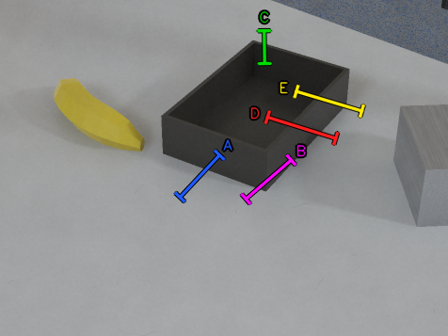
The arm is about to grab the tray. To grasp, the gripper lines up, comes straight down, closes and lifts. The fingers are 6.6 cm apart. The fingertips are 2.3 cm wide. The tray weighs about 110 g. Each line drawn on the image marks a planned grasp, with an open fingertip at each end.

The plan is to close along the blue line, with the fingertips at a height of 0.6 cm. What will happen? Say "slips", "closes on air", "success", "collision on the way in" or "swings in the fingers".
success
